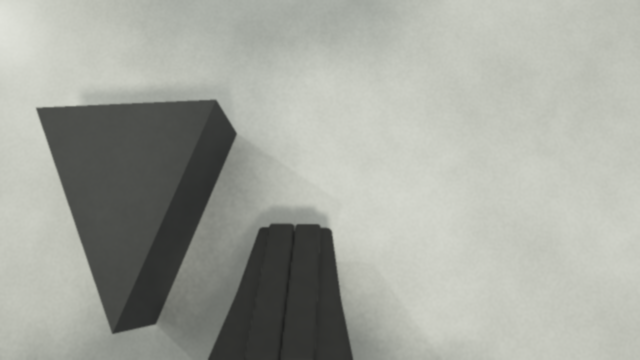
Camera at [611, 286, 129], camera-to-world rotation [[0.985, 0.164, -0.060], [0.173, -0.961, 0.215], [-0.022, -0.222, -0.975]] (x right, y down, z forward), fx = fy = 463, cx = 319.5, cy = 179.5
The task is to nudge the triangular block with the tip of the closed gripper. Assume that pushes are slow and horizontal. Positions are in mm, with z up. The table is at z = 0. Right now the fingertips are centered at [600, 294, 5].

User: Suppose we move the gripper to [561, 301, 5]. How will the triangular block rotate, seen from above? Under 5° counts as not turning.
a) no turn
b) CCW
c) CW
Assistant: a

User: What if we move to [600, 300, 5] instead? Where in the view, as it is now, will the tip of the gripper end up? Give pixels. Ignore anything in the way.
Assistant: [299, 224]

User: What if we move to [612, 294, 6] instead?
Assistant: [341, 253]
